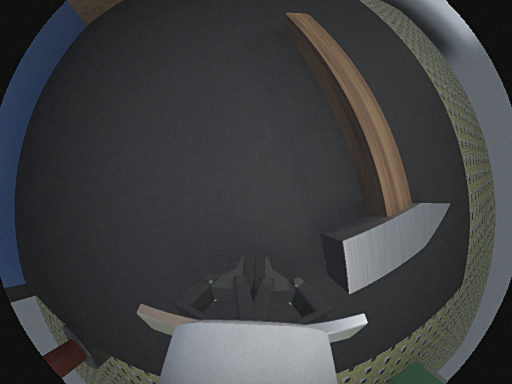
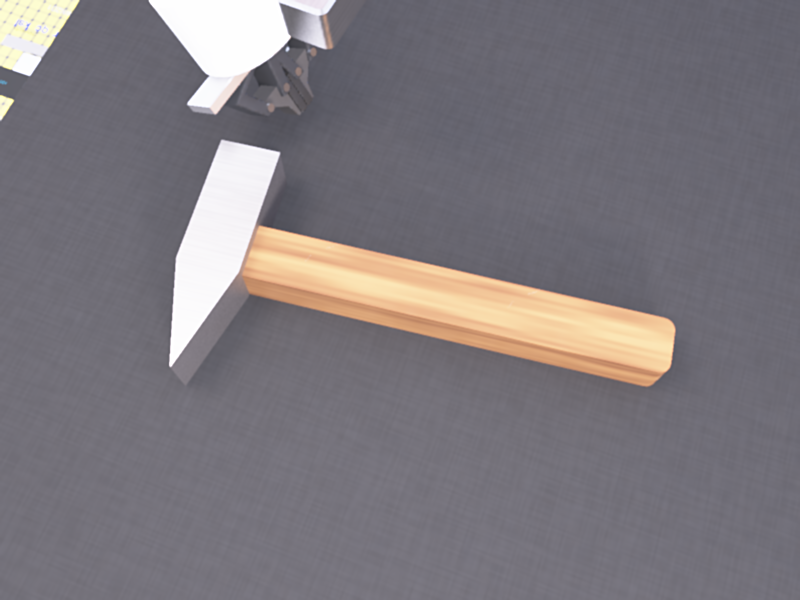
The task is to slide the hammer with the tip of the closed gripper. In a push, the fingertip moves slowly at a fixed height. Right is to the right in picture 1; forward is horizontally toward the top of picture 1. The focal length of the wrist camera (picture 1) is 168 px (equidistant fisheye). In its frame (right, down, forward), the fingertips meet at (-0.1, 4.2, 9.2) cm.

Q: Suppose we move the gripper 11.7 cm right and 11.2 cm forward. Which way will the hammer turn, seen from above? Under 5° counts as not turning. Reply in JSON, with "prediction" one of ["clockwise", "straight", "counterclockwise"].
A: {"prediction": "clockwise"}

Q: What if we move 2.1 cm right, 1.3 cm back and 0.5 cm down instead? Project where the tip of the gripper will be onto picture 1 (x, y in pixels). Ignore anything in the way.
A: (287, 279)
